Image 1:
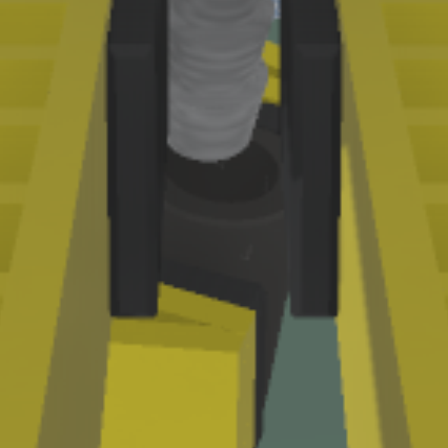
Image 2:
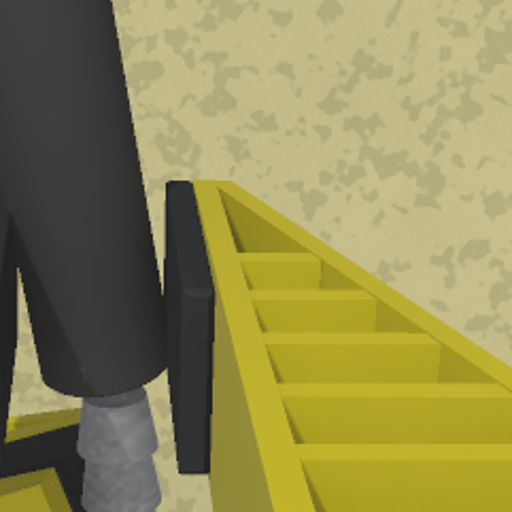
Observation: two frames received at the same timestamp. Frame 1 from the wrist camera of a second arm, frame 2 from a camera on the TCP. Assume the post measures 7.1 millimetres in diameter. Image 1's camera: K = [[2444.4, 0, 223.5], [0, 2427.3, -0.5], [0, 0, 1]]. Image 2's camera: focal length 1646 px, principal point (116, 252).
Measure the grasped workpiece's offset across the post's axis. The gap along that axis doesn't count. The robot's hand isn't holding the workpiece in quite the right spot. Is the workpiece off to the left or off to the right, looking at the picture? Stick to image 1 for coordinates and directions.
It's off to the right.

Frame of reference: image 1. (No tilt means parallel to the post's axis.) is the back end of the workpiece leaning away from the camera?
no

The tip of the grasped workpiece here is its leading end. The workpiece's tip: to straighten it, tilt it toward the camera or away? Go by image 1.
Toward, by 5°.

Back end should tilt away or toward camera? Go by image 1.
away

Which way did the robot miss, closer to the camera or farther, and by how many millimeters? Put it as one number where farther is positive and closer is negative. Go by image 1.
-0.8 mm

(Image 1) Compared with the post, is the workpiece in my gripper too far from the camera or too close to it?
It's too close to the camera.

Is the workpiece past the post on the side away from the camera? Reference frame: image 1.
No

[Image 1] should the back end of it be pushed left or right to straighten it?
right
